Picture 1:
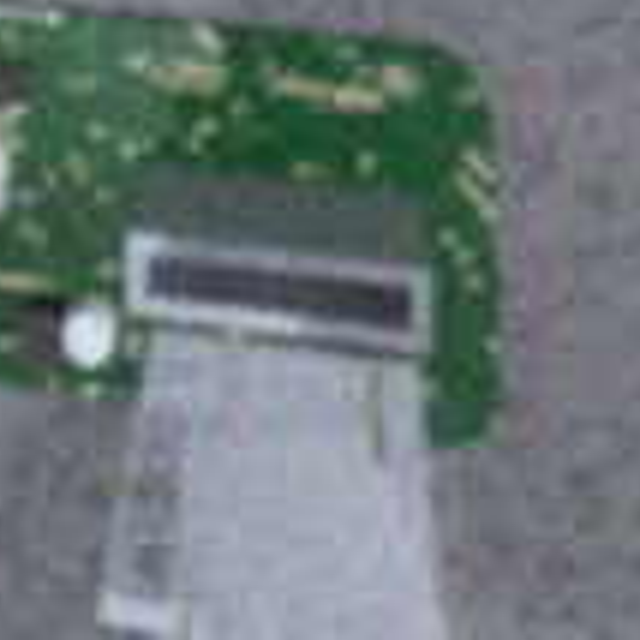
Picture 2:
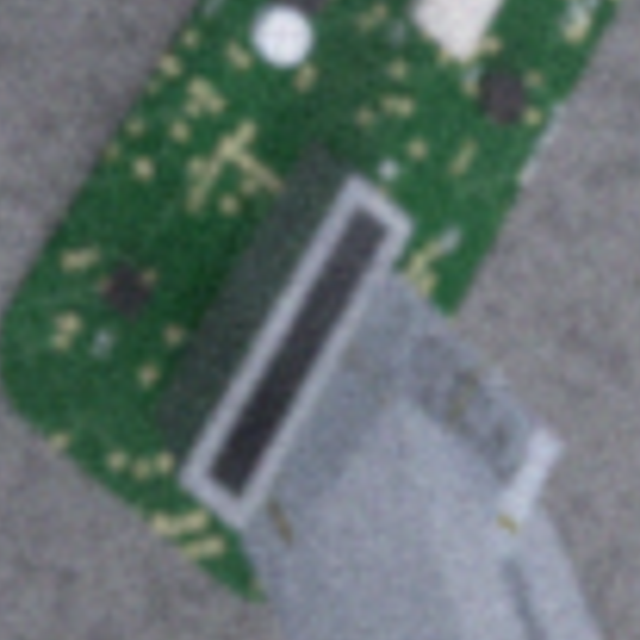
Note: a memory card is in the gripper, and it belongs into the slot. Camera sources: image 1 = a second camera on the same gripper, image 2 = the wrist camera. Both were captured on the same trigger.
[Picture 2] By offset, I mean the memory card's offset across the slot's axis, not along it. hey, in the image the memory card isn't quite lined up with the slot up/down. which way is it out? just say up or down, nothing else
down
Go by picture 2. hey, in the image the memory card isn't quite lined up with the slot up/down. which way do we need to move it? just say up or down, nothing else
up
